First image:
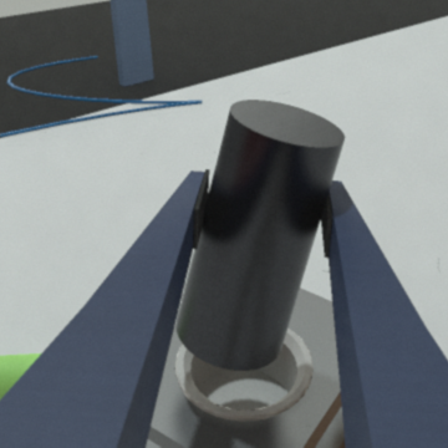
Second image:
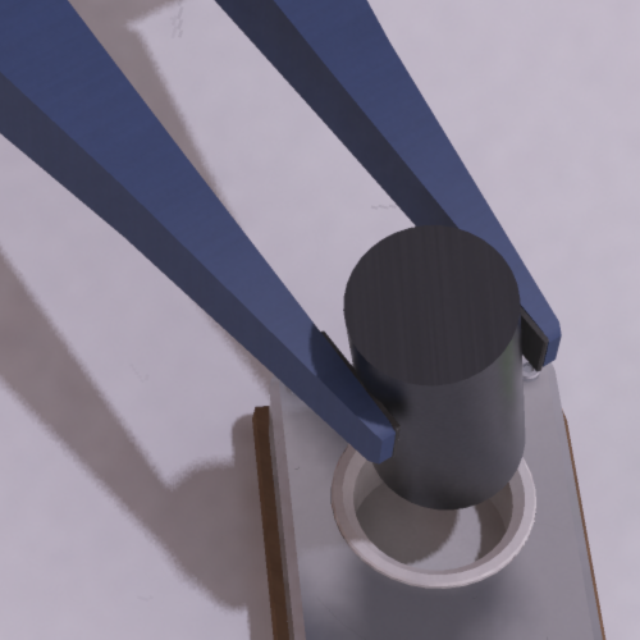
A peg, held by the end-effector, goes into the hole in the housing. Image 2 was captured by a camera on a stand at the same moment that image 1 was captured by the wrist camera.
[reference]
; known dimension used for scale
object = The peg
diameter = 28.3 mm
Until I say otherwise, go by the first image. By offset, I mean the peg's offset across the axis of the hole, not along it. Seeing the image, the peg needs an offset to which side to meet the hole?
The right
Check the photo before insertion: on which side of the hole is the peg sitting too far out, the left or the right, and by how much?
The left, 4.5 mm
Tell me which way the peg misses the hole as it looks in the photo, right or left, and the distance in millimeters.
Left, 4.5 millimeters
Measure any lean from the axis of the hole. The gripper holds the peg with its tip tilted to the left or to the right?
The tip is tilted to the left.
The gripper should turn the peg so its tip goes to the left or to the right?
So the tip goes to the right.
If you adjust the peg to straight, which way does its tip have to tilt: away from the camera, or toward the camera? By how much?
Away from the camera, 5 degrees
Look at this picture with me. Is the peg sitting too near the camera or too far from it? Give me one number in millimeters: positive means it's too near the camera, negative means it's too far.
+3.2 mm
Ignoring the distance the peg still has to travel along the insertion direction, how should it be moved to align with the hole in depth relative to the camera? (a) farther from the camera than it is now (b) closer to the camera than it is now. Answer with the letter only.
a
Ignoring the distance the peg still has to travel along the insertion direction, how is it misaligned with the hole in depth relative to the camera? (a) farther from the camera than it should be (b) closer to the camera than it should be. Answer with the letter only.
b
